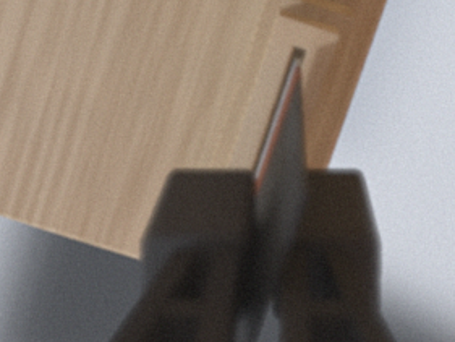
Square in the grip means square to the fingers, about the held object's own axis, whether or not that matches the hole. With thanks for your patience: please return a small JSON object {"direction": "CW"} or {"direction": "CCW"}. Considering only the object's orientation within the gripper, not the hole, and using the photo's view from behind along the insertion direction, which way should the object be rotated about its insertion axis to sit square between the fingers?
{"direction": "CCW"}
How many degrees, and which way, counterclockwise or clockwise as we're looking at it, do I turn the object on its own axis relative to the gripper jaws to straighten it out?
18 degrees counterclockwise
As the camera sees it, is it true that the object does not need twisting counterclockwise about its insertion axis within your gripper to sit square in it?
No
